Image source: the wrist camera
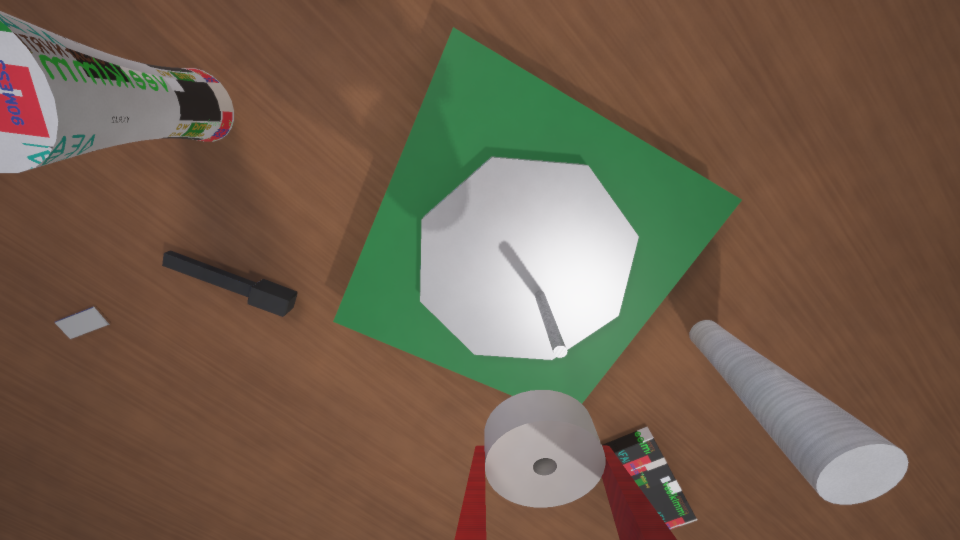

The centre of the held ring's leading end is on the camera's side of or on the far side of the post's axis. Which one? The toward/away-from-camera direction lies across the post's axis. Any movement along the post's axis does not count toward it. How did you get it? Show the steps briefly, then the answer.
Leading end at [538, 432], post at [560, 351]
Gap along the axis ≈ 47.8 mm
Pushed straight on, it lands at [522, 349]
Its miss has a component of 11.0 px towards the camera
Scale that way ≈ 1.81 px/mm
Offset = 11.0 / 1.81 = 6.1 mm
Final answer: camera's side
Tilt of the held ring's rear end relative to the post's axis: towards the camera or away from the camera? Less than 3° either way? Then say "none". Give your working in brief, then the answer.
If it were straight, the held ring would be seen about 47° from end-on
It's seen about 47° from end-on
Its rear end leans 47 - 47 = 0°
Final answer: none
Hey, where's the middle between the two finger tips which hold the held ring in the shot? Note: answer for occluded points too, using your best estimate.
[541, 451]
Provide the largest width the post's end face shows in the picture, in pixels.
14
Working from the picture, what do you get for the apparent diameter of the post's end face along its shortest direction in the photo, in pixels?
12
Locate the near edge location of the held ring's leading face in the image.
[525, 391]
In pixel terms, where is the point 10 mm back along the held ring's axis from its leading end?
[543, 458]
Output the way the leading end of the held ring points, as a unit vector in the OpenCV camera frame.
[0.00, -0.37, 0.93]
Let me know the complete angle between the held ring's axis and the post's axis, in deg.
0
